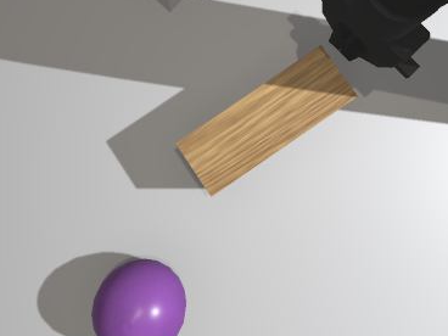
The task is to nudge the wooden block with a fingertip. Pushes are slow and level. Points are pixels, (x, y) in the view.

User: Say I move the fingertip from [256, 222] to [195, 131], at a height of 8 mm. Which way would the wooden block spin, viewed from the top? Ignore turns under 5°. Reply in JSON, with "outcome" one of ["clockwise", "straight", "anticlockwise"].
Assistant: {"outcome": "clockwise"}
